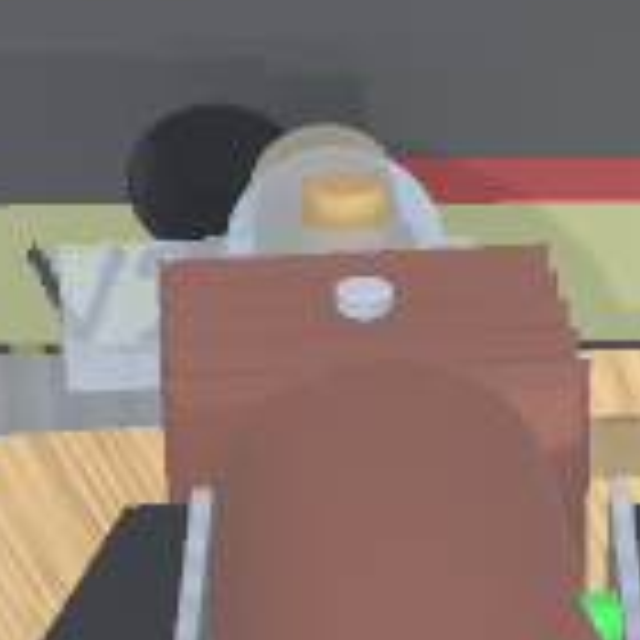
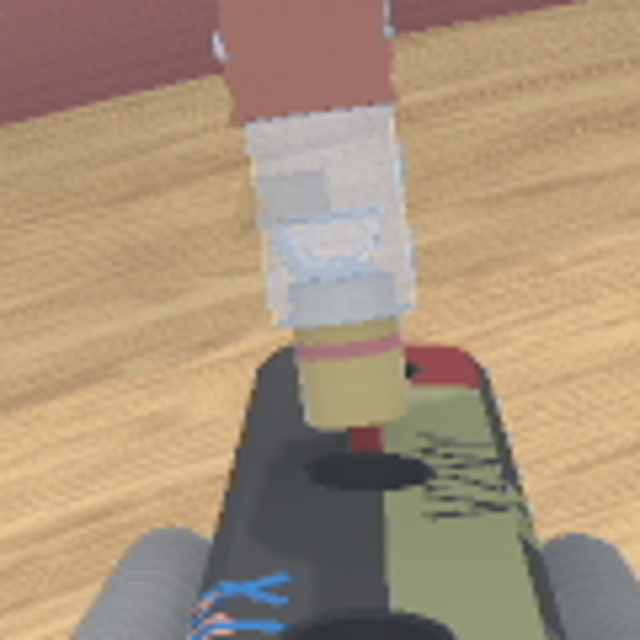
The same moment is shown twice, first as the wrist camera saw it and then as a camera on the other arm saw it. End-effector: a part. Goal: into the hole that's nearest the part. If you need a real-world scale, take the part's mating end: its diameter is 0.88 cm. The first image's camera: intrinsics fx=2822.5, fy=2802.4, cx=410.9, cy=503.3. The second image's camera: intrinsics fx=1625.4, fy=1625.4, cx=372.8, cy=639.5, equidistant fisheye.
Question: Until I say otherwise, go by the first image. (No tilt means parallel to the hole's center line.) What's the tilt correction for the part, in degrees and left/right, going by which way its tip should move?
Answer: 4° right

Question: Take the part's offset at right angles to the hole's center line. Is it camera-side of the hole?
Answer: Yes.

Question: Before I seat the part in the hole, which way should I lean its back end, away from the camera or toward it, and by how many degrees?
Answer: Away from the camera, by 9 degrees.

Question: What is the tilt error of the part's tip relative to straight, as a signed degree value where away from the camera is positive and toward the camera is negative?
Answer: +9°

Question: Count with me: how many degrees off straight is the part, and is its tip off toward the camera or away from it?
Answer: 9 degrees, away from the camera.

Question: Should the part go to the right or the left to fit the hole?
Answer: It should go to the left.

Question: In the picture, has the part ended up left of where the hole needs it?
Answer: No
